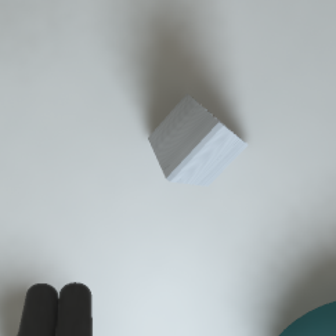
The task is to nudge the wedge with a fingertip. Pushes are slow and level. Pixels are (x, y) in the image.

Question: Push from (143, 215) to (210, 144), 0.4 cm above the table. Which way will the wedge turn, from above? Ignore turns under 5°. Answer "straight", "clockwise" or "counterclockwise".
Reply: counterclockwise
